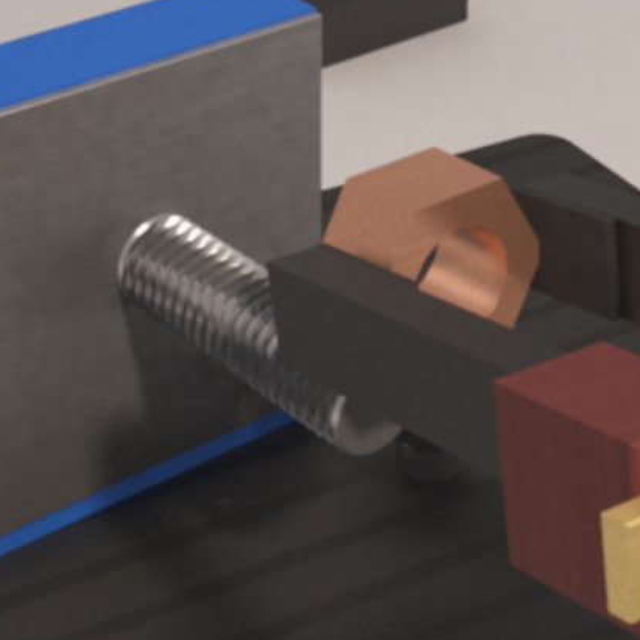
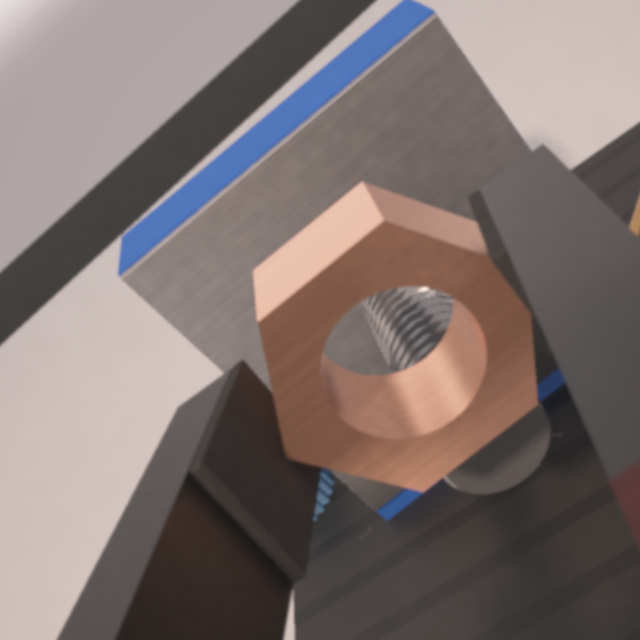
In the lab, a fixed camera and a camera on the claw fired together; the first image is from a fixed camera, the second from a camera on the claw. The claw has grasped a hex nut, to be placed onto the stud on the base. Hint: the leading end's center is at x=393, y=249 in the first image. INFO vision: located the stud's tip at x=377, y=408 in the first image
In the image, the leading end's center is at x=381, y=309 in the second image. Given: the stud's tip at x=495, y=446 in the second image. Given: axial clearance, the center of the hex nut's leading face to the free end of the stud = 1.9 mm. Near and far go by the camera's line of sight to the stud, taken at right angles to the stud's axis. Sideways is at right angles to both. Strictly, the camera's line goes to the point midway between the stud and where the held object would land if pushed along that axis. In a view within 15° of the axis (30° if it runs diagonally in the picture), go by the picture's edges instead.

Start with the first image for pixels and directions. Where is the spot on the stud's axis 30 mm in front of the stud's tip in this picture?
x=473, y=474
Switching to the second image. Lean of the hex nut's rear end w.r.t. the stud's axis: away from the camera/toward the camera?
Toward
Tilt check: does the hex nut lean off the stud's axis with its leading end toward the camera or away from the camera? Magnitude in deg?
Away, 5°
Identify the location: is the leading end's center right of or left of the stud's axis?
Left
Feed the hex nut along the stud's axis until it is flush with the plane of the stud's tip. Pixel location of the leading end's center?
x=379, y=304
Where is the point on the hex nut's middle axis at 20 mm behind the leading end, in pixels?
x=404, y=364
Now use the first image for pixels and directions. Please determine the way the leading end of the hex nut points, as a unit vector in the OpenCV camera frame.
[-0.70, -0.38, 0.60]
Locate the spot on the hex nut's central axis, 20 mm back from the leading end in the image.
x=459, y=283
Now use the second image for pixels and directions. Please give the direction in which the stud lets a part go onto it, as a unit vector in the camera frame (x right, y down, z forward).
[-0.24, -0.41, 0.88]
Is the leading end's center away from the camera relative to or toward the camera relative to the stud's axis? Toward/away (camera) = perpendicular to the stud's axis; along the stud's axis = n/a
Toward
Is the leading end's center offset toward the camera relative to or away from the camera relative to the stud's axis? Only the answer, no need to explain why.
Toward
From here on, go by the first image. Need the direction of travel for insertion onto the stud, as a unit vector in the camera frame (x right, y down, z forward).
[-0.71, -0.44, 0.55]
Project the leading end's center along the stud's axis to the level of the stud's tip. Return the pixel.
x=387, y=245
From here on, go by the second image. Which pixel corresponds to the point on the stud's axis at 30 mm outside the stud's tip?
x=559, y=555
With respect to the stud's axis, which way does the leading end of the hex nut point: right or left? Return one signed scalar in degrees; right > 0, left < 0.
2
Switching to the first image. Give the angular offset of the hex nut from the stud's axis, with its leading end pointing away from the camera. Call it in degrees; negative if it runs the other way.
4
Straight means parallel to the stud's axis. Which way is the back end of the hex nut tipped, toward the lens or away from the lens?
Toward the lens
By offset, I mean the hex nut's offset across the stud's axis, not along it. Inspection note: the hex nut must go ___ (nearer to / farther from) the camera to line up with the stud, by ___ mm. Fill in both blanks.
Farther from, 26 mm
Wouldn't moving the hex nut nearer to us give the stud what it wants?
No
